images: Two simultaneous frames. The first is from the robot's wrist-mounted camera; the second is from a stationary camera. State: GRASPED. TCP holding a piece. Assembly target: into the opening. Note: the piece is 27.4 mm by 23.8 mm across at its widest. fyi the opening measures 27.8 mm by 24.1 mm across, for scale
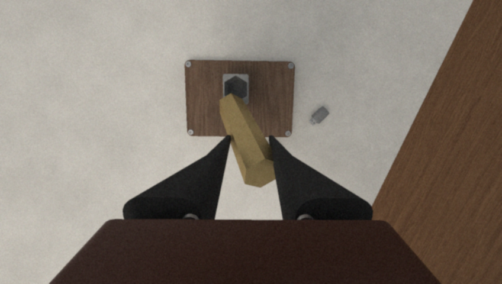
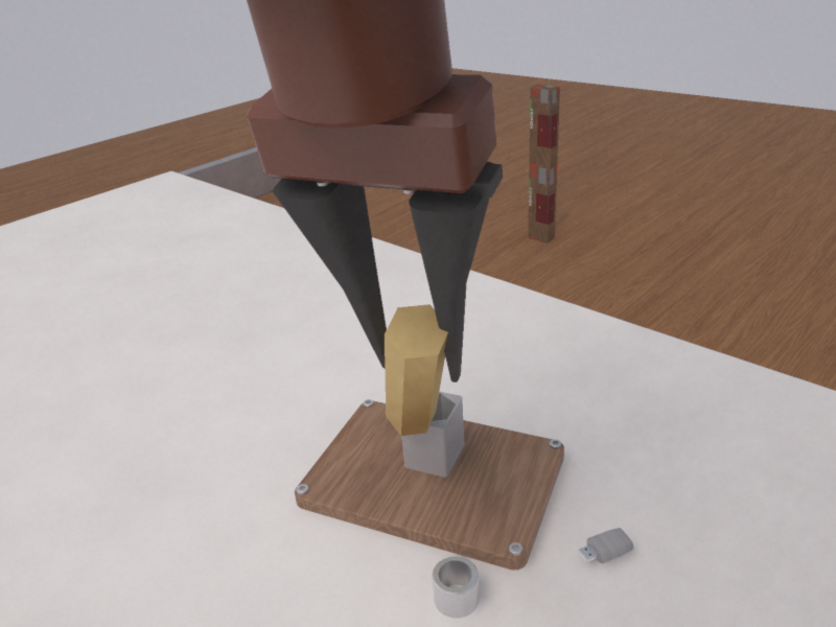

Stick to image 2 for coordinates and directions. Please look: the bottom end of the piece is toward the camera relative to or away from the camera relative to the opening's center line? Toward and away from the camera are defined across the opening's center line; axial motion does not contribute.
Toward
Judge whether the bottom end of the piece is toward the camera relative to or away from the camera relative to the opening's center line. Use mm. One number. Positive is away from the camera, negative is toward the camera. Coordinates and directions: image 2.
-13.7
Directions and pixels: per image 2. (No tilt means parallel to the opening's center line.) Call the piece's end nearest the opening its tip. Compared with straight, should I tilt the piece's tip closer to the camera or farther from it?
Closer to the camera.
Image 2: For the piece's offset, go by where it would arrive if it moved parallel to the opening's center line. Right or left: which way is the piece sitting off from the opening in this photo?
left
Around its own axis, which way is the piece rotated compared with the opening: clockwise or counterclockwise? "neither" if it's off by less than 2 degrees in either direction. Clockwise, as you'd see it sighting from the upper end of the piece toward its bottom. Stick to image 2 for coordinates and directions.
neither
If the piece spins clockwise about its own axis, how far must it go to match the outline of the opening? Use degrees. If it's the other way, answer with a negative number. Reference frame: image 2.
0
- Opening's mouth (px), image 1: (235, 89)
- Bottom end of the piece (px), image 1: (230, 105)
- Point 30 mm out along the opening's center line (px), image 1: (233, 86)
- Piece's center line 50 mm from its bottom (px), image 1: (243, 132)
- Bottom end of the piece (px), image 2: (411, 413)
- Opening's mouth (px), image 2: (431, 407)
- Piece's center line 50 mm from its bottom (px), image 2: (413, 377)
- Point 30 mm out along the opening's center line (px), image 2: (428, 363)
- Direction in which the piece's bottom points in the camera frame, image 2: [-0.04, 0.47, 0.88]
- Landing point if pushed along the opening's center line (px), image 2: (412, 424)
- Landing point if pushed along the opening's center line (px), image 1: (231, 105)
